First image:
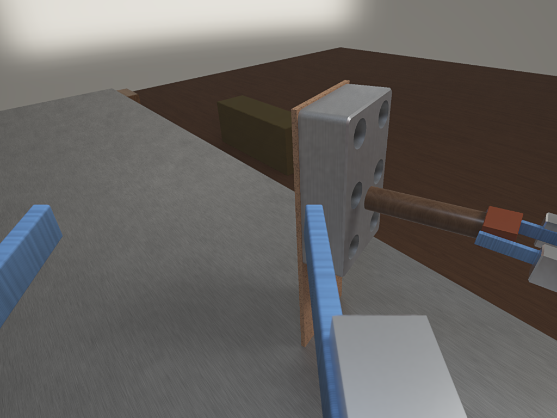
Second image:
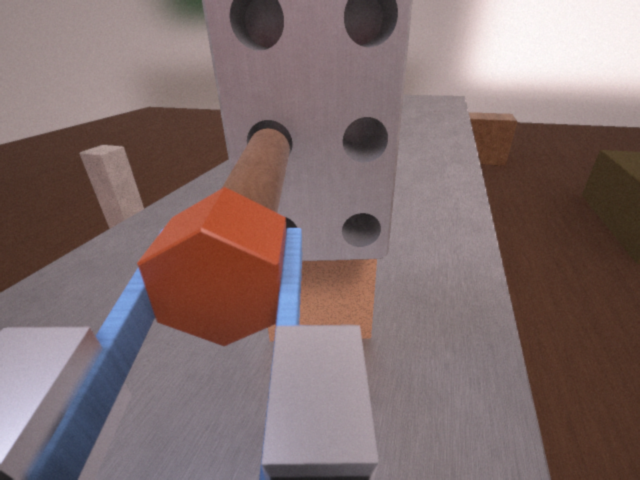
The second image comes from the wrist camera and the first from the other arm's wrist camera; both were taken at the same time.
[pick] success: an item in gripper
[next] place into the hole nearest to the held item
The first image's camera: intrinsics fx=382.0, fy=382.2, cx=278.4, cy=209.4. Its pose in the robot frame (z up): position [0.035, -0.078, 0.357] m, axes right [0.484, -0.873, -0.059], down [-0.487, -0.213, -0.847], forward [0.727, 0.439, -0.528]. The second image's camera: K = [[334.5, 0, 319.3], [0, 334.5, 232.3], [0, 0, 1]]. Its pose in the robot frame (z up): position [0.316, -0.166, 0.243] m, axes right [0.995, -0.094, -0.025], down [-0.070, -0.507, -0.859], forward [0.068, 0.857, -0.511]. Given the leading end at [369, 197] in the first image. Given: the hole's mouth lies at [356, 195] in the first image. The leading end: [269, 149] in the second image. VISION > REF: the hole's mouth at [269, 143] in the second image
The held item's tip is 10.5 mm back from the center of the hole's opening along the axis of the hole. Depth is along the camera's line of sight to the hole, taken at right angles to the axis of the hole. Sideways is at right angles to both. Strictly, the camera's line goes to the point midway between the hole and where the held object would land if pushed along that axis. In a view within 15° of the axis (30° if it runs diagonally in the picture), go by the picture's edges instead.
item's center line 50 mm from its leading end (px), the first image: [431, 213]
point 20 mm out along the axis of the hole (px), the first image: [379, 201]
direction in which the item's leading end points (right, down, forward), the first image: [-0.83, -0.25, 0.49]
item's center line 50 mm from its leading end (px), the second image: [253, 190]
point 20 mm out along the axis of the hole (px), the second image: [264, 155]
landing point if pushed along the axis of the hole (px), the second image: [271, 143]
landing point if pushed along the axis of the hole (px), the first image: [357, 194]
